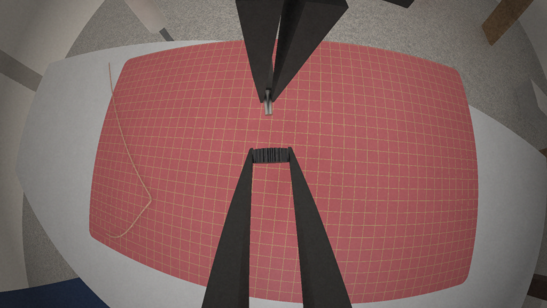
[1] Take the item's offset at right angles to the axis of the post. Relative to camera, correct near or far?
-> Far
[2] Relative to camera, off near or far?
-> Near
